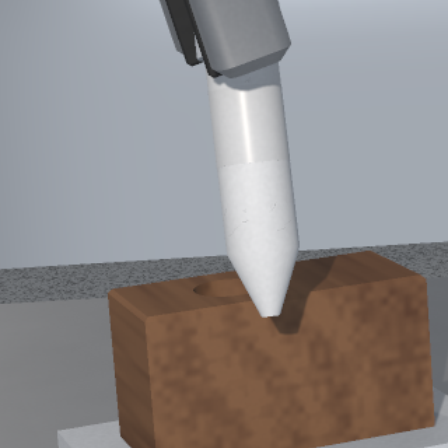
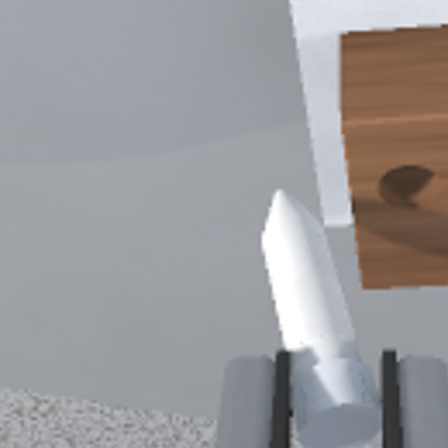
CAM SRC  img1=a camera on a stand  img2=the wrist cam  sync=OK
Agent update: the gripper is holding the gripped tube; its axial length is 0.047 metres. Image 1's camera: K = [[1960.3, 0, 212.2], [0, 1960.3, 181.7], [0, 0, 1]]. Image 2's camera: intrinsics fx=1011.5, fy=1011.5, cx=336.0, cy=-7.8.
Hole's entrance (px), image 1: [229, 287]
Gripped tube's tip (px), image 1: [270, 316]
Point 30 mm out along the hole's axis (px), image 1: [214, 105]
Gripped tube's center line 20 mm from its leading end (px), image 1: [255, 184]
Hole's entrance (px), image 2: [409, 187]
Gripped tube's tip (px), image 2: [282, 194]
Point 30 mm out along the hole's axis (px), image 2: [419, 326]
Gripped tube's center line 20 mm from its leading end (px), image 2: [304, 281]
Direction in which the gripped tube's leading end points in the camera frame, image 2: [-0.23, -0.59, 0.78]
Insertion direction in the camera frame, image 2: [0.00, -0.59, 0.81]
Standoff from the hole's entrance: 1 mm
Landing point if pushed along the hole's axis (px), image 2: [282, 191]
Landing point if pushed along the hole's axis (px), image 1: [271, 320]
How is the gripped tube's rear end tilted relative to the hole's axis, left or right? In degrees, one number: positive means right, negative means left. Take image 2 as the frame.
13
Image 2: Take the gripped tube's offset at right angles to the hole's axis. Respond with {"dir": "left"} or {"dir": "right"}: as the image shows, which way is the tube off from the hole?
{"dir": "left"}
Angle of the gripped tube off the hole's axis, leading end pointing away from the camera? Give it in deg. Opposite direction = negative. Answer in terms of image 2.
-1
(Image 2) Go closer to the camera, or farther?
Closer.
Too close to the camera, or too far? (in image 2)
Too far.
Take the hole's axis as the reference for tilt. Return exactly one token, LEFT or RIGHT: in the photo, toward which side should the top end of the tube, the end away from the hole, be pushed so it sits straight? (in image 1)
RIGHT
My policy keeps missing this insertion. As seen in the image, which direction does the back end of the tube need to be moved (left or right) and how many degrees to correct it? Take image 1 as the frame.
Right, 2 degrees
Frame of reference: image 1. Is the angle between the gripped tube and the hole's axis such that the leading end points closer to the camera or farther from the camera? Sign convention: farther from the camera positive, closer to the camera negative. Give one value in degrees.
-13
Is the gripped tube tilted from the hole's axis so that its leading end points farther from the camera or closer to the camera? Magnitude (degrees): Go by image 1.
13° closer
